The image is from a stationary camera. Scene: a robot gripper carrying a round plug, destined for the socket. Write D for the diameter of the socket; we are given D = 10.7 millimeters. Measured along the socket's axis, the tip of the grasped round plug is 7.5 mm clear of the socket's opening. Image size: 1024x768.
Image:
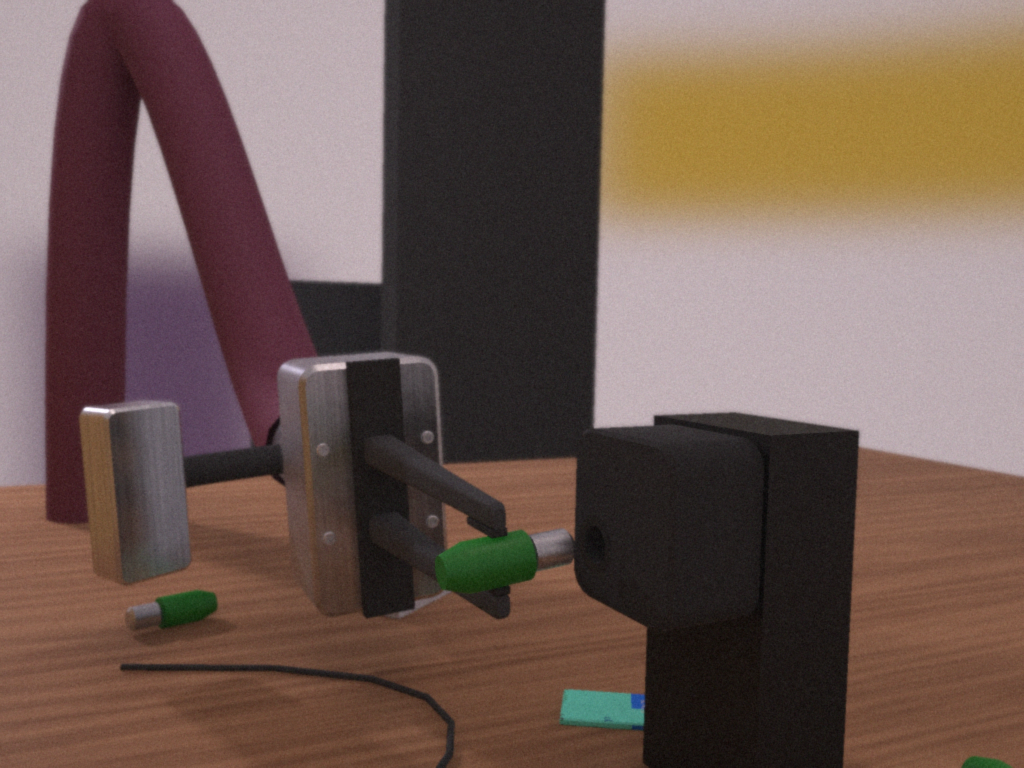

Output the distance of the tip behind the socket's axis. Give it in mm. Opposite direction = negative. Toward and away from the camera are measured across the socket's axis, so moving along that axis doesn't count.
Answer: 1.3
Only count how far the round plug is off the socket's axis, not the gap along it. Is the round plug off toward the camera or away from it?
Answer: away
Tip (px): x=569, y=545
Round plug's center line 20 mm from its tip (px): x=505, y=559
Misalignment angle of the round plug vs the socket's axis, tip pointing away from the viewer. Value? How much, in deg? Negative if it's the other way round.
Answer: -4
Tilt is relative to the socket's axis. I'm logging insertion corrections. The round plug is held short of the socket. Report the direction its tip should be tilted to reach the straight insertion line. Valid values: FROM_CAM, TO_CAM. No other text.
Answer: FROM_CAM
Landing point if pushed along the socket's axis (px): x=592, y=542
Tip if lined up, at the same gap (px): x=572, y=546
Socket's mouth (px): x=594, y=544
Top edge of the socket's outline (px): x=592, y=525
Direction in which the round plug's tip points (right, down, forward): [0.91, -0.11, 0.41]
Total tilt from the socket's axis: 6°
